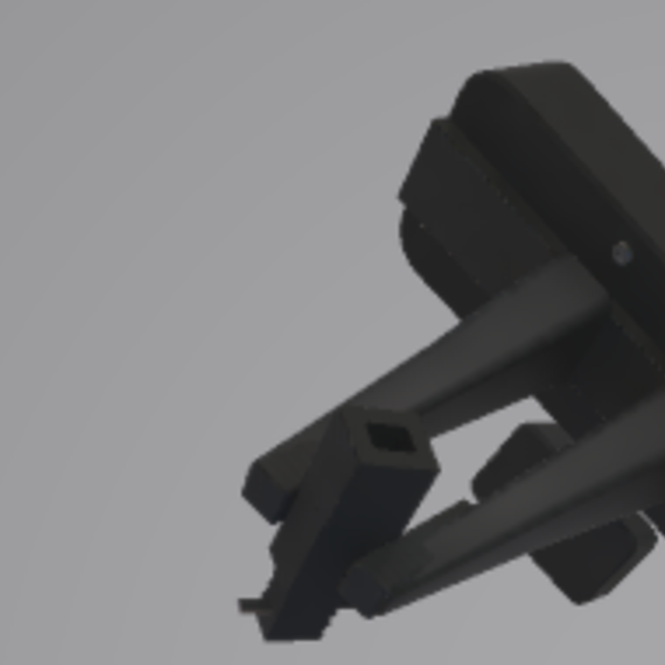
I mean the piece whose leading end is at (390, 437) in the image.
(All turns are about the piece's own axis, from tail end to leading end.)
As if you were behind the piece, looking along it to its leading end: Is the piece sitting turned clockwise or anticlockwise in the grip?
anticlockwise

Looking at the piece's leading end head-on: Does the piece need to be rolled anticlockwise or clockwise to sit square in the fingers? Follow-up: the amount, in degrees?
anticlockwise, 30°

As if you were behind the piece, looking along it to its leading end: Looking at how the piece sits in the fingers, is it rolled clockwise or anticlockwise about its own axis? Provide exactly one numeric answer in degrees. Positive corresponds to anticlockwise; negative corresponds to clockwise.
30

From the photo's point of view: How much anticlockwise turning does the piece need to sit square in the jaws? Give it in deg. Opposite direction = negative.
30
